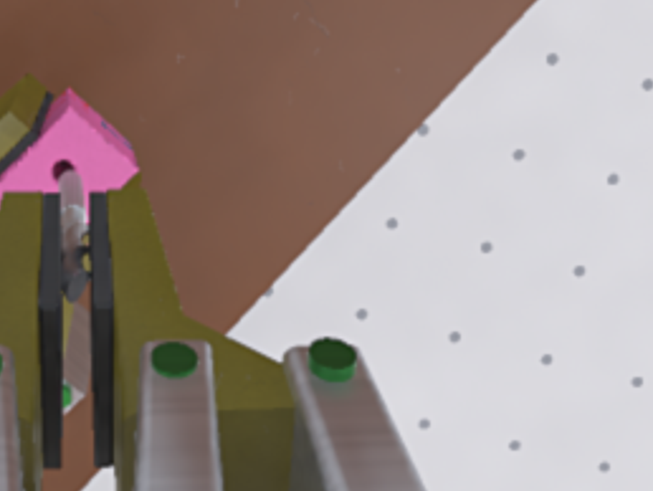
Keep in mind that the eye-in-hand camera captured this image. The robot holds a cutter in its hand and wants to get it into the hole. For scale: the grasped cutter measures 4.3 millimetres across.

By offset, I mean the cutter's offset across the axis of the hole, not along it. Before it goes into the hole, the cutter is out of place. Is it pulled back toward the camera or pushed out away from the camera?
Pulled back
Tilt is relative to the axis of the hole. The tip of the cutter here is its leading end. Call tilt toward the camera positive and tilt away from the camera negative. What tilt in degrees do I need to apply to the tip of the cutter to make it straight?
+4°
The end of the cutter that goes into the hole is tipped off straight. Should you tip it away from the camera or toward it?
toward
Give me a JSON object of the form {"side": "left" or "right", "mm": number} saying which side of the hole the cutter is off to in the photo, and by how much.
{"side": "right", "mm": 1.2}
